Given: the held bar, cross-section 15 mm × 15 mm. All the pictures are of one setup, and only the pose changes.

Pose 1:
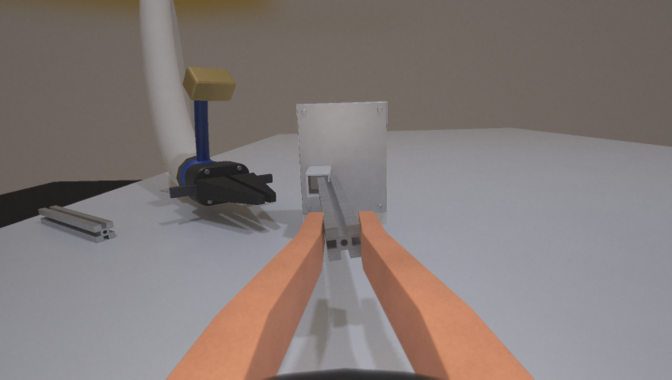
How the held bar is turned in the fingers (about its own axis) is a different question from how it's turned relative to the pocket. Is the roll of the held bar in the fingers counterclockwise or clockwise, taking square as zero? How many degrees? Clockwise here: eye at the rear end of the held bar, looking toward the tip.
counterclockwise, 5°

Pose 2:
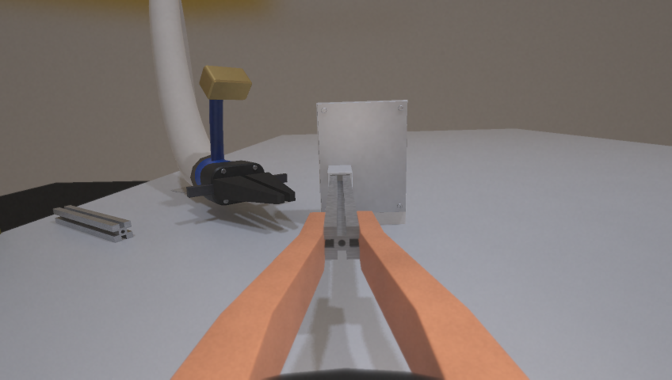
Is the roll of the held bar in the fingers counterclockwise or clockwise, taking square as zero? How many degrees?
0°

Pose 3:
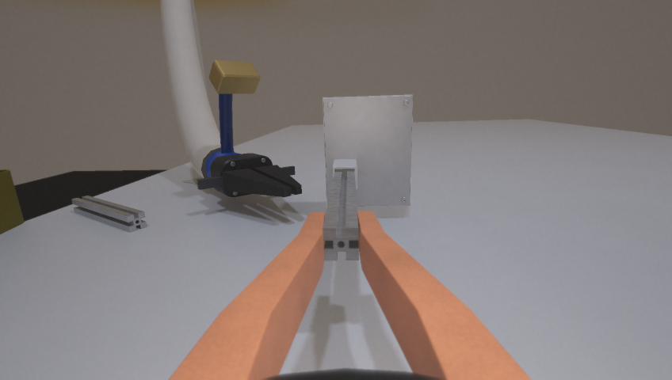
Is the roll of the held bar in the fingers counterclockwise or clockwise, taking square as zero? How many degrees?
0°

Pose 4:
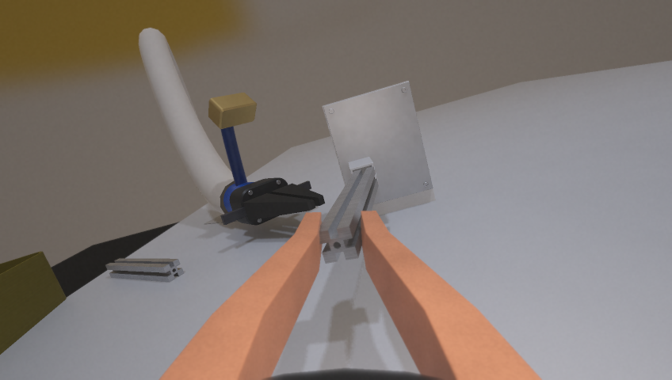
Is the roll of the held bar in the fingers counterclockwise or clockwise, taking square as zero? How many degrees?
counterclockwise, 14°

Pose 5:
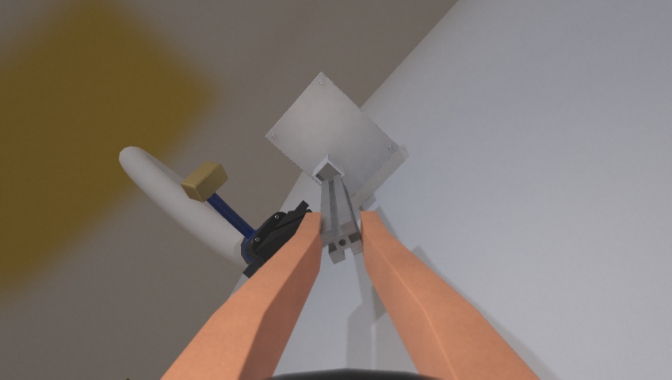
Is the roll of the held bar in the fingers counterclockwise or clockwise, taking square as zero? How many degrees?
counterclockwise, 23°

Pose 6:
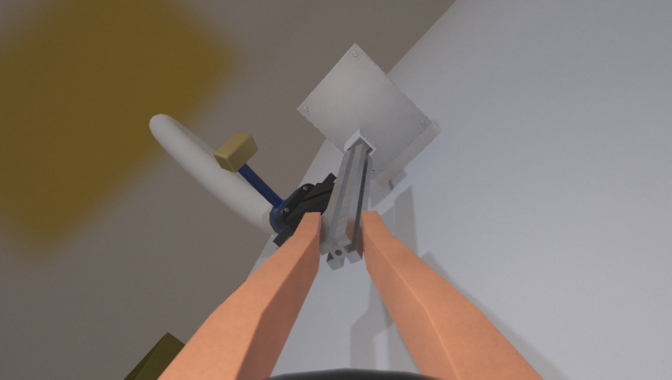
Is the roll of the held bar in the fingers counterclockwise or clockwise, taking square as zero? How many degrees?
counterclockwise, 29°
